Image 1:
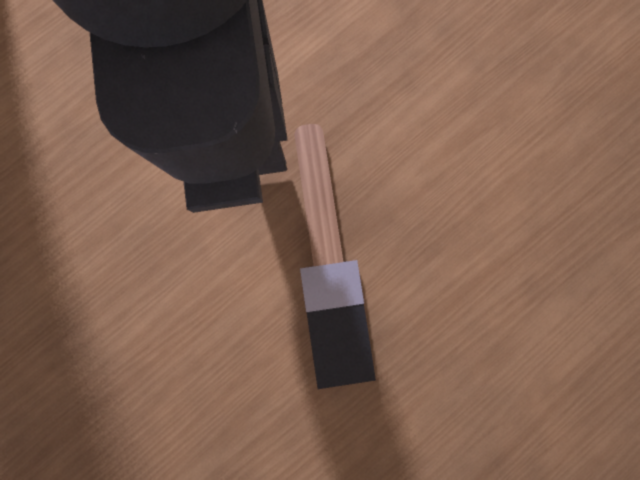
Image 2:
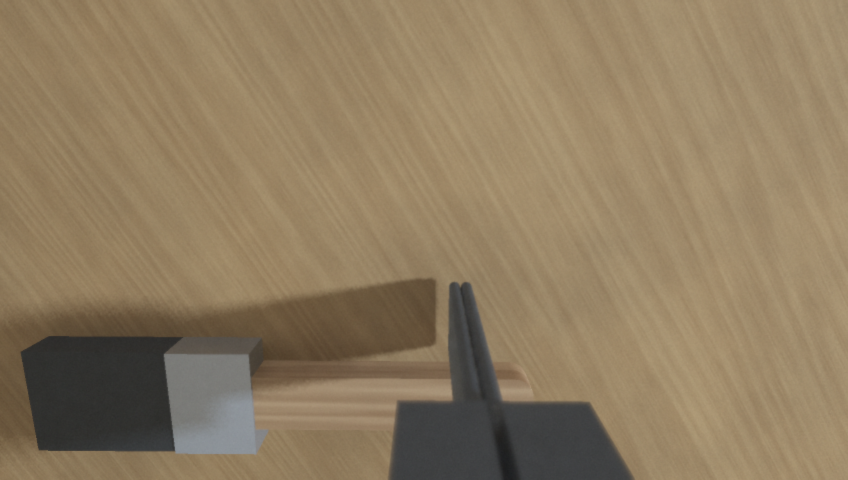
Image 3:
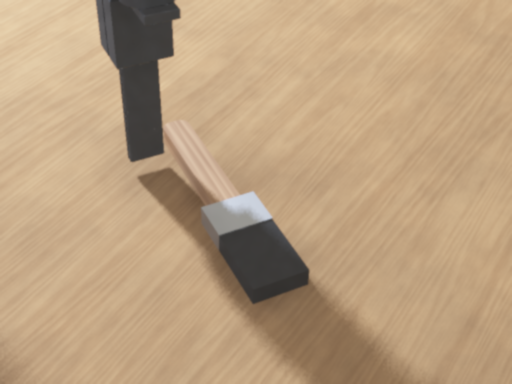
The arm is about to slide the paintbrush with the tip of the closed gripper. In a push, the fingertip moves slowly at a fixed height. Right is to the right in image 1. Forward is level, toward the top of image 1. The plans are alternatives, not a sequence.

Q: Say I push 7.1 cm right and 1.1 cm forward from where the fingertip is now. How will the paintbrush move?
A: It slides, and turns clockwise by about 35° (seen from above).

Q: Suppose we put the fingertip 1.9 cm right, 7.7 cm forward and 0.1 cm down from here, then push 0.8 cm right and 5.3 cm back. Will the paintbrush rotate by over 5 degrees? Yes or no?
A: No

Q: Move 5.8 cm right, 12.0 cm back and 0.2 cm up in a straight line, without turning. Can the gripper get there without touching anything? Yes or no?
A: No

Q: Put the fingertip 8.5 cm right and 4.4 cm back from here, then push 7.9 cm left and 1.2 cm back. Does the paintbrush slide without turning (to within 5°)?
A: No.

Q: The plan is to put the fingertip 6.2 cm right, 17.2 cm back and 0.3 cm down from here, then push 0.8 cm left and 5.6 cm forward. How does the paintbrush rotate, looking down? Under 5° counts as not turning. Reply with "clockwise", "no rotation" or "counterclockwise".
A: no rotation

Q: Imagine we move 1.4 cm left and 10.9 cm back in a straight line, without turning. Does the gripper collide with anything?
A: No

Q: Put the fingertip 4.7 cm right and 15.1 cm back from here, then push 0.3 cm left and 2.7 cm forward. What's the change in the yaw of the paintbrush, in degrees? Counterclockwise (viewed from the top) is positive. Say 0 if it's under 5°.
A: 0

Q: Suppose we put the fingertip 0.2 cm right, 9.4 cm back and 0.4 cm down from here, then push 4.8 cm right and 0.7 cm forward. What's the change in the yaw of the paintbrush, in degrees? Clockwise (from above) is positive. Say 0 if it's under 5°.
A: -23

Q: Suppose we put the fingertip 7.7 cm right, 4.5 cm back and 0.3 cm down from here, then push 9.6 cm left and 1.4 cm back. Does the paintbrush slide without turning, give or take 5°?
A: No

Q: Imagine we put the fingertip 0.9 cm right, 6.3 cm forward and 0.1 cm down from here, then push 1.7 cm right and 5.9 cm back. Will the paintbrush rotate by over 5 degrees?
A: No
